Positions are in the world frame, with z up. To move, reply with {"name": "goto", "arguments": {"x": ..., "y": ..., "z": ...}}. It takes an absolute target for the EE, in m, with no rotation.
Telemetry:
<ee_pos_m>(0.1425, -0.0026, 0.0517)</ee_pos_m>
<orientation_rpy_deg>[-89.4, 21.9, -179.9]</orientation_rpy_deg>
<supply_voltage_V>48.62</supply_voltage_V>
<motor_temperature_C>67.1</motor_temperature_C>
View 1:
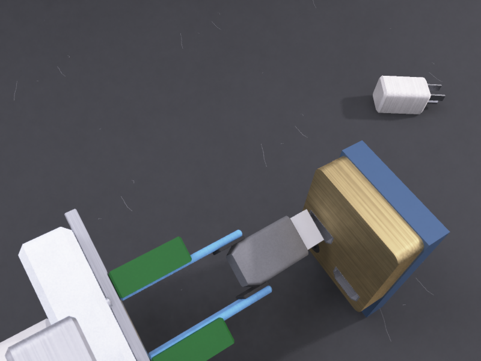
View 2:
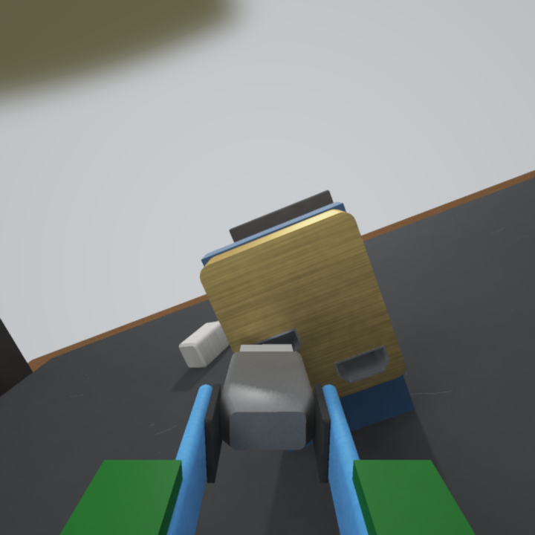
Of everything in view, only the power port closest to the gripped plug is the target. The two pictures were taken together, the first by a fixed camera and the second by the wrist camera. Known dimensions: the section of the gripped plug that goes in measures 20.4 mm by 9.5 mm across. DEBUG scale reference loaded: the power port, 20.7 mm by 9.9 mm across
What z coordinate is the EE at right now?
0.0517 m
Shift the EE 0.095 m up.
{"name": "goto", "arguments": {"x": 0.1425, "y": -0.0026, "z": 0.1467}}
